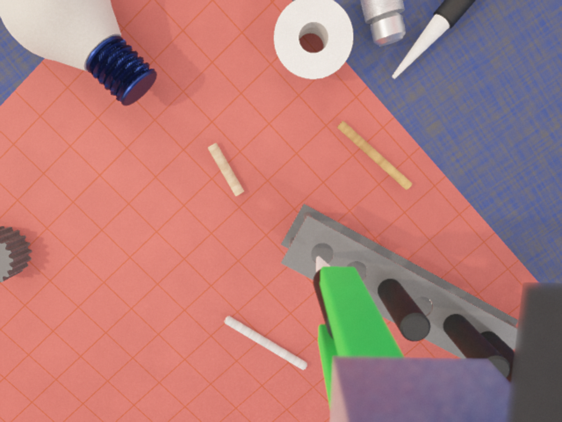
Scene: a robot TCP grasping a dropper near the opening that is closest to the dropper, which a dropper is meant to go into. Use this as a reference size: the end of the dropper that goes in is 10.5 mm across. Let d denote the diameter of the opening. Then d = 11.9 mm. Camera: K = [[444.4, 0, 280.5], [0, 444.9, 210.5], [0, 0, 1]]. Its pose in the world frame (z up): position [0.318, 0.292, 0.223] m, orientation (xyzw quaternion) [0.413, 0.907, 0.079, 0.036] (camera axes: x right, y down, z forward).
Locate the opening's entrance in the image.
[322, 254]
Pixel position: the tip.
[318, 258]
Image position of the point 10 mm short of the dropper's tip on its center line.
[320, 263]
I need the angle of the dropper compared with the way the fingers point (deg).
2
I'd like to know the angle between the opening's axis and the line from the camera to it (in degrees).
16
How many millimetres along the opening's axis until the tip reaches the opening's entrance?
9.4 mm
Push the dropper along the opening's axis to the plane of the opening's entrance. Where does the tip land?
[316, 253]
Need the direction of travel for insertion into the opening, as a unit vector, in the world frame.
[0.00, 0.00, -1.00]
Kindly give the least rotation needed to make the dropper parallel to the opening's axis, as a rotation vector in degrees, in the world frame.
[0, 2, 0]
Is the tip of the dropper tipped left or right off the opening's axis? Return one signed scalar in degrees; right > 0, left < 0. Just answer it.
-2
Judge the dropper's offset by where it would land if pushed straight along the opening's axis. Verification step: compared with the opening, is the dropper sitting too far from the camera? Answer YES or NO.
NO
